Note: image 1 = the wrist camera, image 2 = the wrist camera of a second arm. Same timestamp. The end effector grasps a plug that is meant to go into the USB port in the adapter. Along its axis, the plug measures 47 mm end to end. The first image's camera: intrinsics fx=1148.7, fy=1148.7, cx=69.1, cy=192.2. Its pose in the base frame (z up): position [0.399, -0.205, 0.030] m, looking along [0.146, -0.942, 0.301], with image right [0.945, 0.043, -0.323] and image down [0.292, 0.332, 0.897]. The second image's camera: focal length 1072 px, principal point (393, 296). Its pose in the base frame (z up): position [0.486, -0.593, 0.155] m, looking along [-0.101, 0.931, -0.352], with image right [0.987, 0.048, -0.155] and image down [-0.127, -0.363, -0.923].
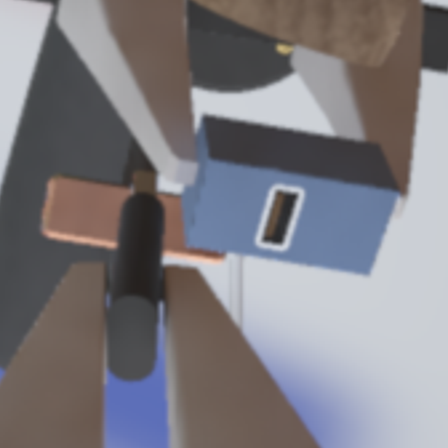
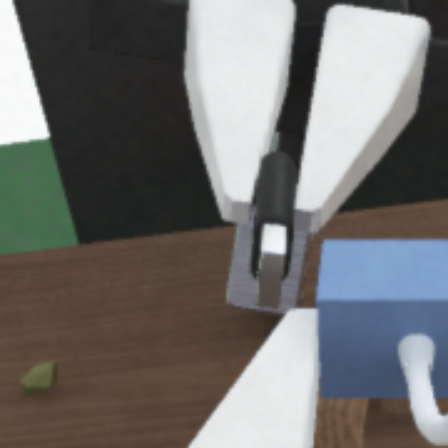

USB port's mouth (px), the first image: (279, 217)
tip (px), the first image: (145, 200)
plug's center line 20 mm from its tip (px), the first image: (140, 251)
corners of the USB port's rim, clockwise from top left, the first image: (275, 188), (300, 192), (283, 246), (259, 242)
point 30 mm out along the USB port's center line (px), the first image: (301, 307)
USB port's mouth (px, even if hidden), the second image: (414, 286)
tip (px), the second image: (270, 280)
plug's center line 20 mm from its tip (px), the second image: (272, 234)
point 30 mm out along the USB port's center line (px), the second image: (412, 211)
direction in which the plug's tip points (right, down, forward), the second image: [0.08, 0.48, -0.87]
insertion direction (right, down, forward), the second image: [0.00, 0.52, -0.85]
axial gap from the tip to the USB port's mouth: 6.2 mm
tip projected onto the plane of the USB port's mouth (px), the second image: (266, 297)
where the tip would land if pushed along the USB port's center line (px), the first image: (144, 184)

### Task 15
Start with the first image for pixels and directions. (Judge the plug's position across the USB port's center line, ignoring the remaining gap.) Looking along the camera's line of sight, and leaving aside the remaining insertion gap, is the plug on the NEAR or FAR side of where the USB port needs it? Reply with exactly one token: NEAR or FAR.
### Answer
NEAR

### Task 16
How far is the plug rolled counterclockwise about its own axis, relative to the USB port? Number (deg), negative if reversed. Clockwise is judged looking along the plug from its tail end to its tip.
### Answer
+9

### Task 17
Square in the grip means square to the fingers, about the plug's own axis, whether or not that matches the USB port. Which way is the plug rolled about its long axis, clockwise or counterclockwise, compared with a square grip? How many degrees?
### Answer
0 deg

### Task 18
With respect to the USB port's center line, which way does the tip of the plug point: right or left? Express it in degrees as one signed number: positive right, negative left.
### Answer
+3

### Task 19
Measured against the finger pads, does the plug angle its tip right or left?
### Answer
right

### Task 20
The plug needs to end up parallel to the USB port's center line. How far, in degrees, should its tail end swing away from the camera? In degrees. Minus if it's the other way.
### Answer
+4

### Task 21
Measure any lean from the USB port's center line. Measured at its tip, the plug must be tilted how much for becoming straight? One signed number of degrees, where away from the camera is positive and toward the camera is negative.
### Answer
-4°

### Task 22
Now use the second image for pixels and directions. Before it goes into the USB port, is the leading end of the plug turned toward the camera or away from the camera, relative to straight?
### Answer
toward

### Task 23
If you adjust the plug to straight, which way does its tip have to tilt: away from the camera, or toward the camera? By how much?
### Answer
Away from the camera, 3 degrees
